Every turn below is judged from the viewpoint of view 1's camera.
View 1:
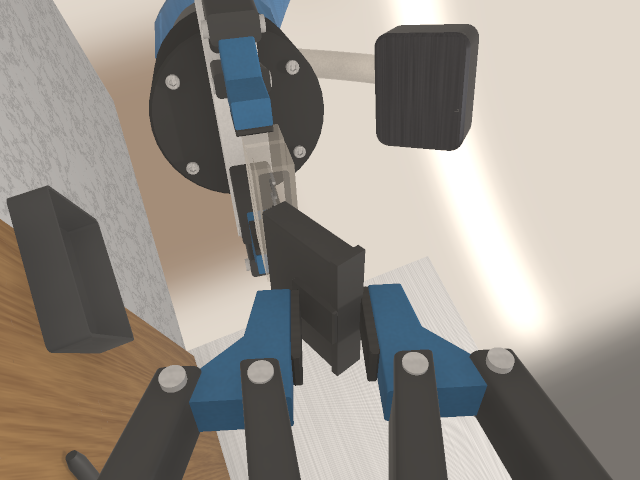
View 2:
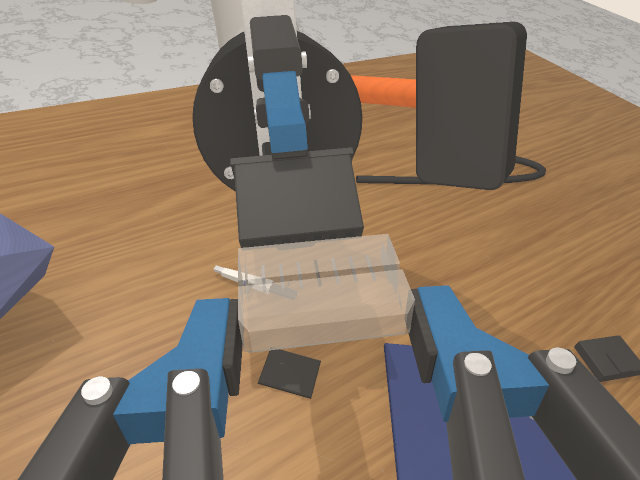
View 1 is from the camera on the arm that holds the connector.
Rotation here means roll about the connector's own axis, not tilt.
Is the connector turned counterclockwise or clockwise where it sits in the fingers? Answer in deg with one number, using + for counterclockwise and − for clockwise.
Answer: 0
